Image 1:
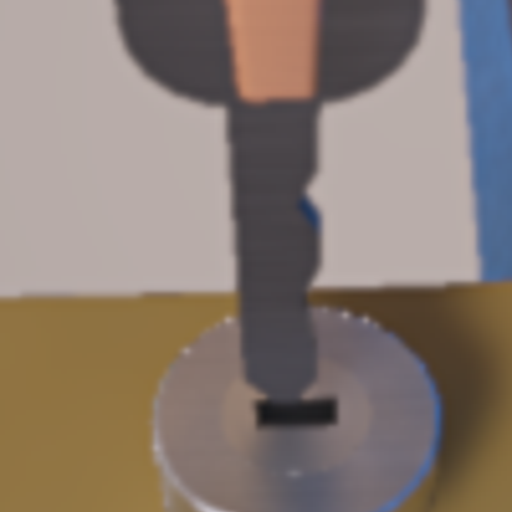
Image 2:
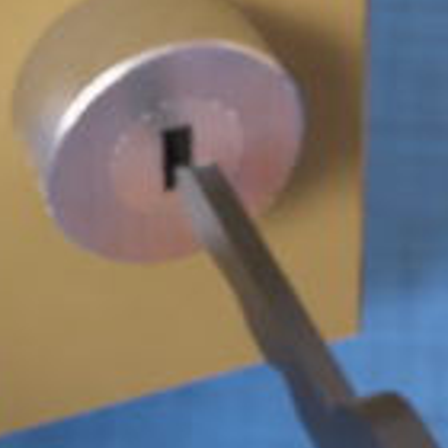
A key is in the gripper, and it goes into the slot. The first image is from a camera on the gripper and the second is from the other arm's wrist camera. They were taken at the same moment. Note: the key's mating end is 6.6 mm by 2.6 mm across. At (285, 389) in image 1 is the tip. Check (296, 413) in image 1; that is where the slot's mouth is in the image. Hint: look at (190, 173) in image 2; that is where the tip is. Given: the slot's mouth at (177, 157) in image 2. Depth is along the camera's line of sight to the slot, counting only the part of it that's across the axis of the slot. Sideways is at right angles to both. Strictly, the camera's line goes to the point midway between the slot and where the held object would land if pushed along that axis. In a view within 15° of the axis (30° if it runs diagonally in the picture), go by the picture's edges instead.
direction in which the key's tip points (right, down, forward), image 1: [-0.04, 0.74, 0.67]
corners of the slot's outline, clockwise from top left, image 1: (254, 400), (336, 397), (338, 426), (255, 429)
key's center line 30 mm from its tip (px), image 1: (274, 125)
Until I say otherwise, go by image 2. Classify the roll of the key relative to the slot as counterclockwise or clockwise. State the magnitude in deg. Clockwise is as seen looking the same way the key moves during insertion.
0°
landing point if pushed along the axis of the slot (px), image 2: (177, 150)
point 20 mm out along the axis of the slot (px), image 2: (263, 306)
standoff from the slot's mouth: 3.4 mm
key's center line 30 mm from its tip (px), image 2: (332, 416)
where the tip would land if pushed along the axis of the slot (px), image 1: (286, 413)
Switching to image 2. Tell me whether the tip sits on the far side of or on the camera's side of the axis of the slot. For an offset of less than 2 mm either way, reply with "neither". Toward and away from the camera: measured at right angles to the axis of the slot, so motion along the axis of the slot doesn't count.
neither
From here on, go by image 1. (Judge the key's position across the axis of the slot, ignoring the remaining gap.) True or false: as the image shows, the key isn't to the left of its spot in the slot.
False
